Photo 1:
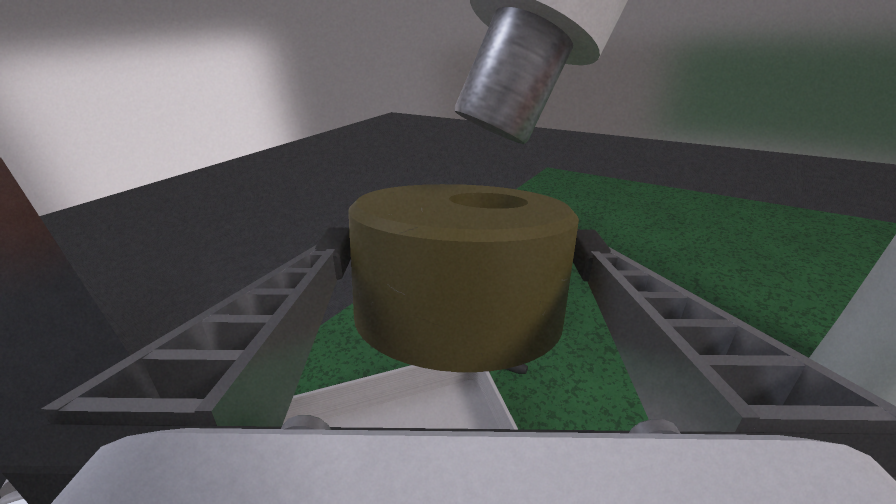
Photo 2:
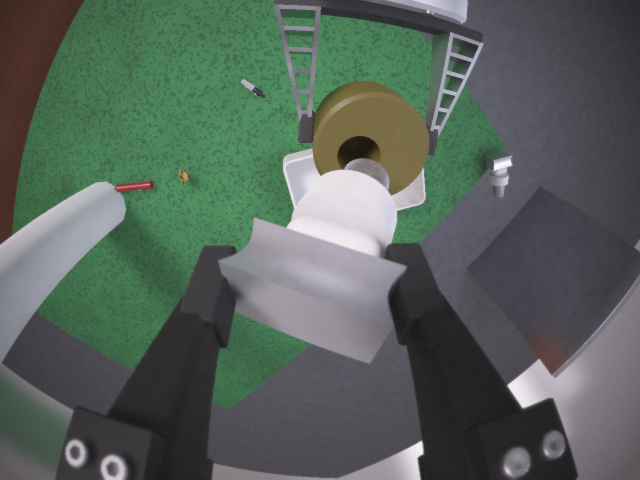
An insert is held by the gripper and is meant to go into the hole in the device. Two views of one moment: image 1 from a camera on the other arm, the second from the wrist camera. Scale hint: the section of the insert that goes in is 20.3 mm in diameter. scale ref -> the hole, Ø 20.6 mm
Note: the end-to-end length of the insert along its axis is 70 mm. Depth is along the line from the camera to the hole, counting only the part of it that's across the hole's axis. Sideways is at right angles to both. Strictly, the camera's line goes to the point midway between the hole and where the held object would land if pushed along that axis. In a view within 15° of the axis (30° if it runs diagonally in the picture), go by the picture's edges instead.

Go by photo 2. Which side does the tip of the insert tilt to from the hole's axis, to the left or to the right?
right
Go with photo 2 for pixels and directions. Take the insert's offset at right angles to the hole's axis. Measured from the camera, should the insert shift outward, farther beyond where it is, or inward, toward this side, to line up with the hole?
Inward
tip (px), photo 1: [489, 127]
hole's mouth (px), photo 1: [488, 199]
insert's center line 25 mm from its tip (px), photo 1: [535, 26]
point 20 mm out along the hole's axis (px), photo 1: [493, 119]
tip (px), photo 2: [366, 179]
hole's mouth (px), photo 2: [359, 156]
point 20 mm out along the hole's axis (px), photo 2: [366, 176]
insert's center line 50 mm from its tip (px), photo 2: [325, 263]
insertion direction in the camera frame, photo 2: [-0.03, -0.65, 0.76]
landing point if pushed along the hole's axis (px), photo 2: [359, 160]
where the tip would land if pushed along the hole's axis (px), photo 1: [485, 198]
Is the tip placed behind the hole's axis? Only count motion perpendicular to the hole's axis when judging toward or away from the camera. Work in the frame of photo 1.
yes
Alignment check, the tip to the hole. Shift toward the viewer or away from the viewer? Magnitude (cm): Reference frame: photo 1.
toward, 0.23 cm
